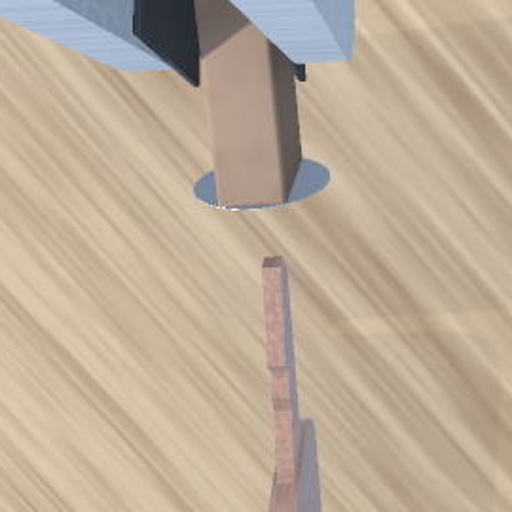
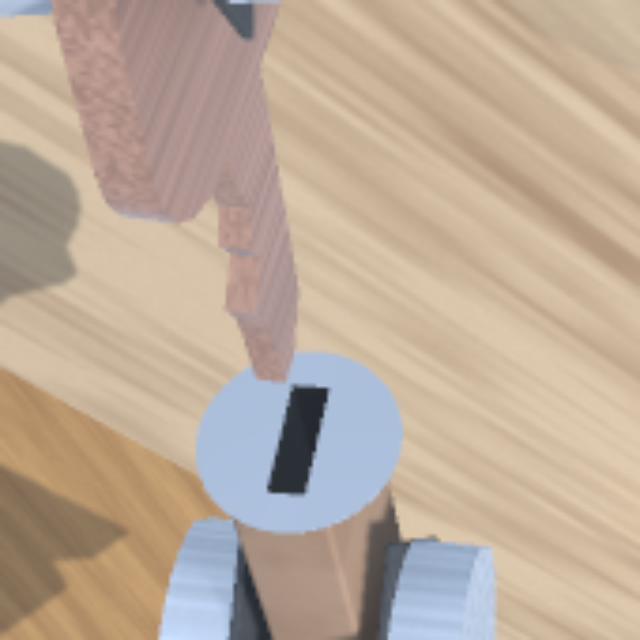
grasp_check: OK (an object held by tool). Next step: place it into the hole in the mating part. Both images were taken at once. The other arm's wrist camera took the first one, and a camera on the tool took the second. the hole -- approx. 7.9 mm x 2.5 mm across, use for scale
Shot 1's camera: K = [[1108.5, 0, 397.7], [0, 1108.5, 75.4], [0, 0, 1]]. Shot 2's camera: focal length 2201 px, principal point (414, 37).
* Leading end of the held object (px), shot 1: (272, 261)
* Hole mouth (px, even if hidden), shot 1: (262, 181)
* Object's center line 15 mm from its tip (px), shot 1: (283, 389)
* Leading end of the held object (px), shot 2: (275, 366)
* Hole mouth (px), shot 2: (298, 439)
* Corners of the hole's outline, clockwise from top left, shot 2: (292, 384), (329, 388), (305, 496), (266, 492)
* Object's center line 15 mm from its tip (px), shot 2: (244, 206)
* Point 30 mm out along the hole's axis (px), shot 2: (217, 140)
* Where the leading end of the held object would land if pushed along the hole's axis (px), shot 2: (295, 441)
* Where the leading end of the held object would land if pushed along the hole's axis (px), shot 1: (263, 181)
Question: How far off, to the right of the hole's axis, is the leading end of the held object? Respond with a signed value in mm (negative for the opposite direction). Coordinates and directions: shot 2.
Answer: 0
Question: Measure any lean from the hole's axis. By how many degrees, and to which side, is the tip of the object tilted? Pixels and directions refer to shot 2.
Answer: 3° to the left
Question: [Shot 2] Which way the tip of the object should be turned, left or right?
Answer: It should be turned to the right.
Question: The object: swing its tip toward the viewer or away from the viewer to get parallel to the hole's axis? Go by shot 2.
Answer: Away
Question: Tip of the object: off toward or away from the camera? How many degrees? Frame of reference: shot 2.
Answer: Toward, 2°
